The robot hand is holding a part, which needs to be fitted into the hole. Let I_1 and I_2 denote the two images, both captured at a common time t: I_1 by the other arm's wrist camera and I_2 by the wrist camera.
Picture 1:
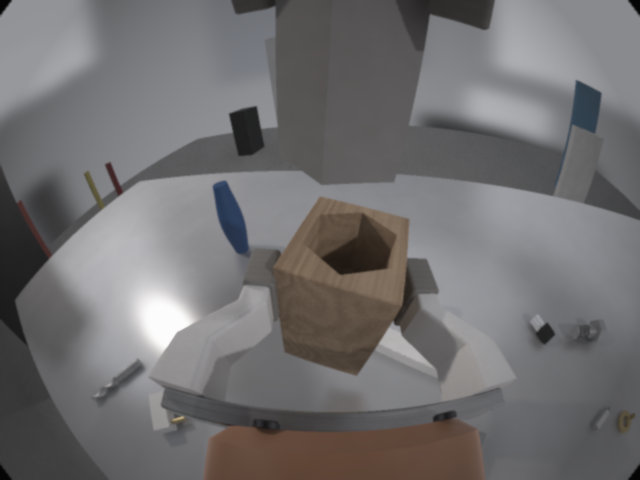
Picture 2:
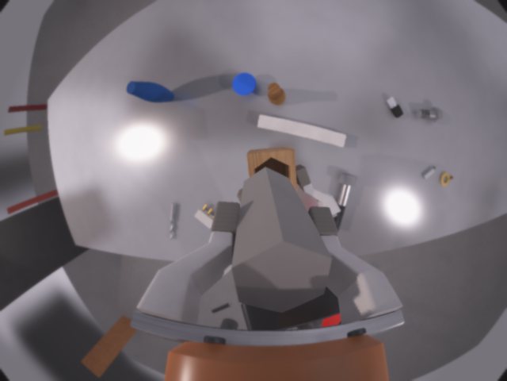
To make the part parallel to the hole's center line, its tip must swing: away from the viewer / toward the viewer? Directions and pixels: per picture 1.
toward
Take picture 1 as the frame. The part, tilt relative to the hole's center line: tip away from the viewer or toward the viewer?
away
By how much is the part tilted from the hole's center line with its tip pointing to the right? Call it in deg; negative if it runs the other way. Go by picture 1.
0
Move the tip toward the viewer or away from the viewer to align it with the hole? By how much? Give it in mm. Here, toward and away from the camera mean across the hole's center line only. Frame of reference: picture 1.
away, 1.6 mm
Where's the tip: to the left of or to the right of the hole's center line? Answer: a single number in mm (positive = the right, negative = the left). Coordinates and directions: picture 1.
-6.5
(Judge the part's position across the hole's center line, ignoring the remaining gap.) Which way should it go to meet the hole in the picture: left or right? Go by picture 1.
Right
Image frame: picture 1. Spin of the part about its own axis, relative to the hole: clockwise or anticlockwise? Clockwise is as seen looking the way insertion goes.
clockwise
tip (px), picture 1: (343, 152)
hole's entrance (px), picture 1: (353, 238)
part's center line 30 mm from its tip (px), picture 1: (355, 33)
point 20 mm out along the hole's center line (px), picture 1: (363, 185)
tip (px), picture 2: (267, 191)
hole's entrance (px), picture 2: (273, 178)
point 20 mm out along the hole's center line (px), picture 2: (275, 183)
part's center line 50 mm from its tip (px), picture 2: (274, 236)
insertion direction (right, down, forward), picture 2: [0.02, -0.25, 0.97]
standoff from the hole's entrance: 29.4 mm
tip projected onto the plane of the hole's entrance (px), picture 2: (265, 181)
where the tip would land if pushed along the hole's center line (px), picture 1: (332, 238)
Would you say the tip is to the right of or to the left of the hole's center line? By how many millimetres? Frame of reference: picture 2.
left, 5.9 mm
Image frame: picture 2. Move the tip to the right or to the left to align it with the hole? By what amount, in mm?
right, 5.9 mm
